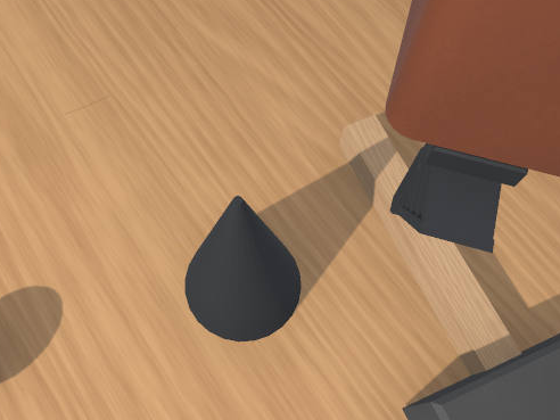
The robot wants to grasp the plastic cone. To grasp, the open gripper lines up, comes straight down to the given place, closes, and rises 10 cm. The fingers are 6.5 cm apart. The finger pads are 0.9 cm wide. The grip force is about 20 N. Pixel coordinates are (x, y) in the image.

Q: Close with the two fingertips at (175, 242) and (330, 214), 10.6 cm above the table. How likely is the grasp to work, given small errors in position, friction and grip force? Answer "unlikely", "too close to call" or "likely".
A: too close to call
